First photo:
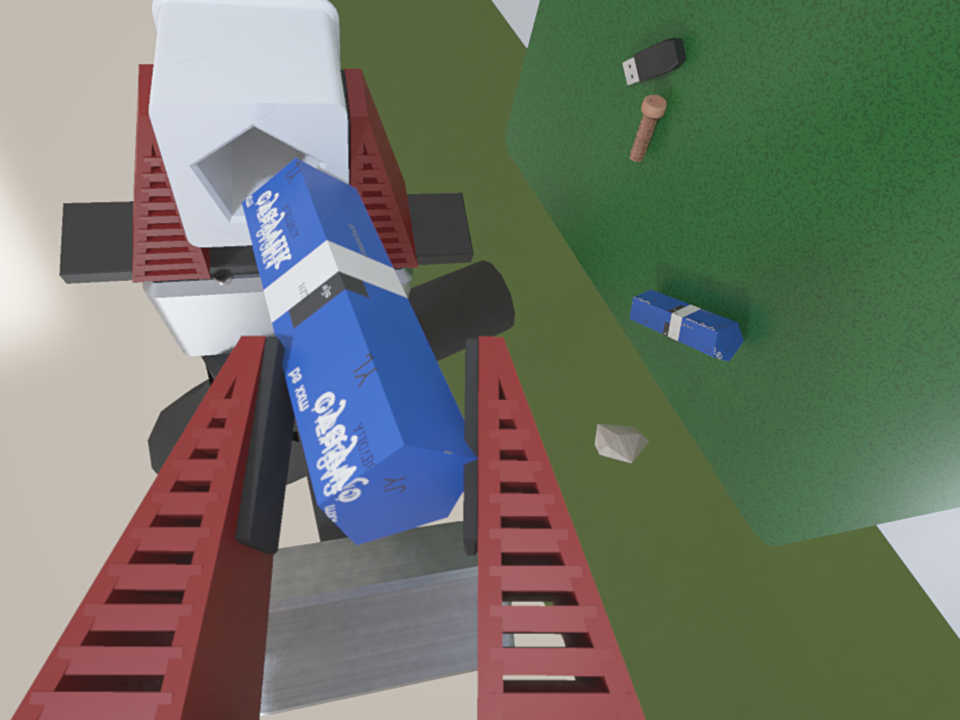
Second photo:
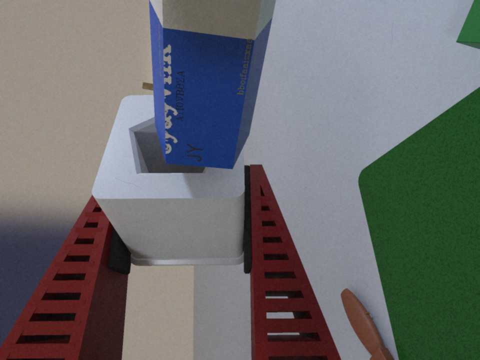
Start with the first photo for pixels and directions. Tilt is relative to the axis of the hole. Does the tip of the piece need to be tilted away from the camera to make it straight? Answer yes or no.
no
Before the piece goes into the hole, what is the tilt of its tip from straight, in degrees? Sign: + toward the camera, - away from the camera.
-10°
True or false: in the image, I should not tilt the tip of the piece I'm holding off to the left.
True
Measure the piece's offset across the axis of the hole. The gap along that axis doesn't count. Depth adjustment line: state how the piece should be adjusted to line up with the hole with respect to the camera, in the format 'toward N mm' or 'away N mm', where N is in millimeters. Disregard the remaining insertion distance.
toward 3.8 mm
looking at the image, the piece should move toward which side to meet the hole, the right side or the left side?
the left side
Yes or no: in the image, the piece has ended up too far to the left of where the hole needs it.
No
